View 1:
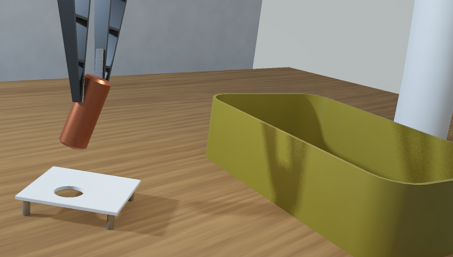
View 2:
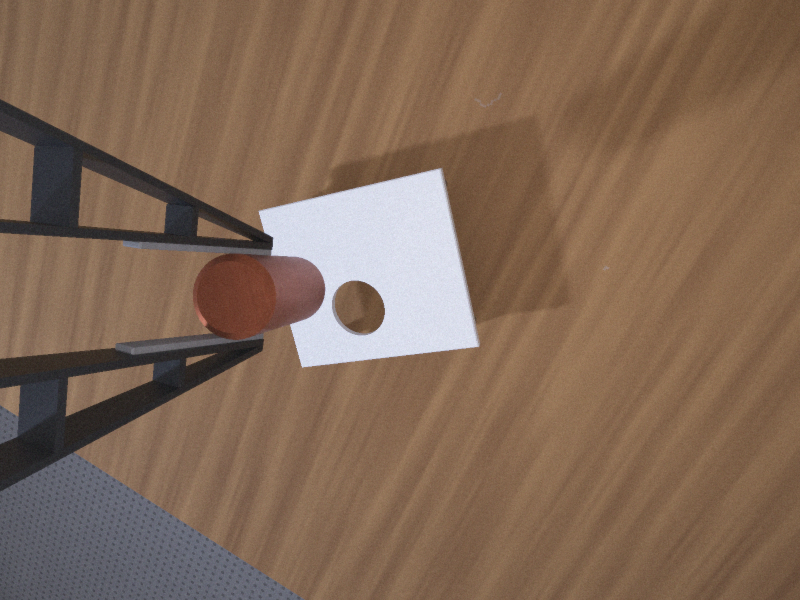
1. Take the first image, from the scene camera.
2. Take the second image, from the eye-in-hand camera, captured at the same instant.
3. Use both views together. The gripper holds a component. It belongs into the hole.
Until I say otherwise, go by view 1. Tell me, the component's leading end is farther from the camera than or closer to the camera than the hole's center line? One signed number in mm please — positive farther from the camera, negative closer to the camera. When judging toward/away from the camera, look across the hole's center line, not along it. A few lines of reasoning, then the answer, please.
View 1: tip at (72, 145), hole at (69, 191)
View 2: tip at (295, 289), hole at (358, 308)
Let g be the gap along the axis, d the offset away from view 1's camera, and s the offset to the right in view 1
s ≈ 0.3 mm
In view 1 it looks 32.6 mm out along the axis: 0.92 g + 0.4 d = 32.6
In view 2 it looks -16.4 mm across the axis (down is positive): -1.0 d + 0.07 s = -16.4
Solving: g = 28.3 mm, d = 16.4 mm
Answer: 16.4
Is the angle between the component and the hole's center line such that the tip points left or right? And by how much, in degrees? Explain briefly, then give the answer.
Tip at (72, 145)
50 mm back along its center line: (97, 80)
If it were straight, that would be at (75, 76)
The difference has a component of 22.4 px right
At about 1.49 px/mm, that's 22.4 / 1.49 = 15.0 mm
Its back end leans asin(15.0 / 50) = 17° that way, so its tip points left
Answer: 17° left
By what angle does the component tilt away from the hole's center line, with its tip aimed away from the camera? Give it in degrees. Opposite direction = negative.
-4
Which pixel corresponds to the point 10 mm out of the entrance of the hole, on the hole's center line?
(69, 178)
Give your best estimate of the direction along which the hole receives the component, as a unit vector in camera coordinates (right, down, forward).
[-0.13, 0.96, 0.27]
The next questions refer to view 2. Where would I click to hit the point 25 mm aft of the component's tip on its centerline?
(269, 292)
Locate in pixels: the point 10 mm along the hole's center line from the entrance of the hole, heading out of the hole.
(346, 316)
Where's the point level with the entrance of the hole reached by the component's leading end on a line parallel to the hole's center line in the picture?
(333, 268)
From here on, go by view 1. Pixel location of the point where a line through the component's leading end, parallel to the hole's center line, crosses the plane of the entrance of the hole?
(70, 182)
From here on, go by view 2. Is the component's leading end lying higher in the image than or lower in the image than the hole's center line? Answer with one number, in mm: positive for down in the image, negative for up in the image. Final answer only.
-13.7
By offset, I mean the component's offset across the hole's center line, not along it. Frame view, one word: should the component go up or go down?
down
